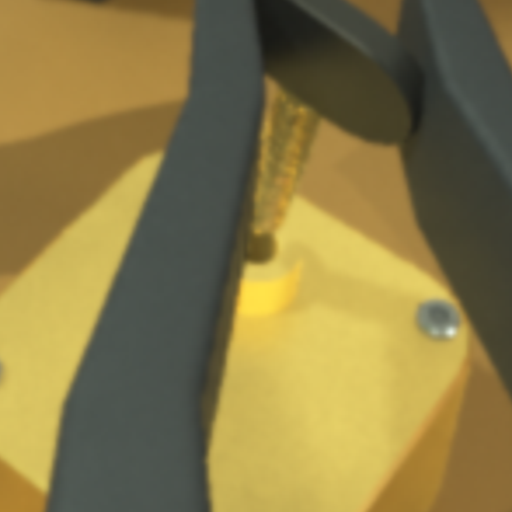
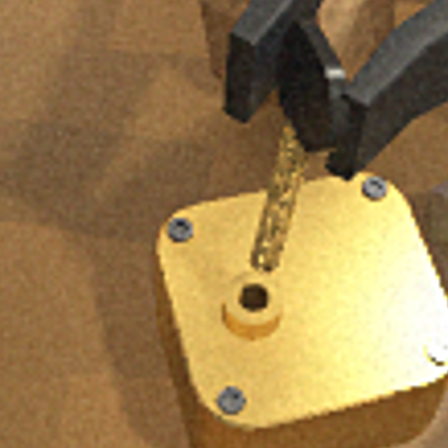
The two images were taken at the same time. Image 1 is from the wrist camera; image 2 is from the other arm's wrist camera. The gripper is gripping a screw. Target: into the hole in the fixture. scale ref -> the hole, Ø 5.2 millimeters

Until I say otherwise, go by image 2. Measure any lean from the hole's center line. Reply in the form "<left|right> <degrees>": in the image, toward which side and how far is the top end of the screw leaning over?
right 6
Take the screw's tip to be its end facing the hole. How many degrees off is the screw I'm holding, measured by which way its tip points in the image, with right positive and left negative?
-6°
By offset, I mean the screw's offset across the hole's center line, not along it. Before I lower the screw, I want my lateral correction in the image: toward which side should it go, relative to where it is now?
The left.
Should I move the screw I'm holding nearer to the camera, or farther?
I should move it nearer.
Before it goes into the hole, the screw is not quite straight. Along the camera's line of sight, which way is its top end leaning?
Away from the camera
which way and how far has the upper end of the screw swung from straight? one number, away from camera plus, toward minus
+16°
